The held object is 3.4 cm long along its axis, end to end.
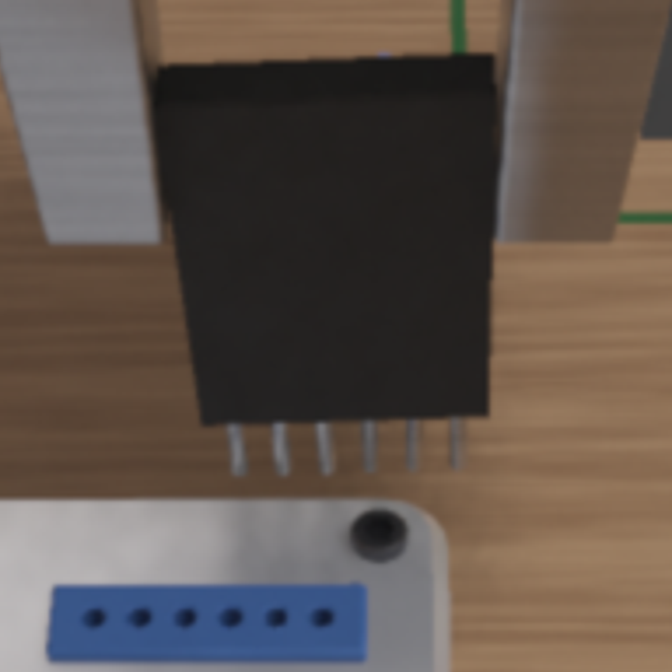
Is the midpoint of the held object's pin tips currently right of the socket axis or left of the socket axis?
right
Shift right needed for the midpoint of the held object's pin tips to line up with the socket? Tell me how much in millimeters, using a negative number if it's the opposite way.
-12
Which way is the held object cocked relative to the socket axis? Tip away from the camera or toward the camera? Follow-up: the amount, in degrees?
2° toward
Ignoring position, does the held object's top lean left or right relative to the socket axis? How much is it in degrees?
2° left
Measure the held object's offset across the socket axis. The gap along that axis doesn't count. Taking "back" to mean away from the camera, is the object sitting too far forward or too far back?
too far back
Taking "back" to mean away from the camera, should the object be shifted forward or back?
forward
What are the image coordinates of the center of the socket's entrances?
x=207, y=616
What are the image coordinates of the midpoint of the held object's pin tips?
x=349, y=467
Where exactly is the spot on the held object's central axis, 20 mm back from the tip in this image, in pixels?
x=335, y=255
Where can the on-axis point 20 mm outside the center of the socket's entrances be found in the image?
x=183, y=421
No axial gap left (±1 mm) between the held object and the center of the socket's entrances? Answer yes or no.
yes
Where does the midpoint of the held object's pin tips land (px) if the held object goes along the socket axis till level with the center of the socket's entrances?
x=349, y=471
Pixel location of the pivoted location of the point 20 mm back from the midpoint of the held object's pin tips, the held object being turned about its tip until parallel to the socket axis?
x=345, y=261
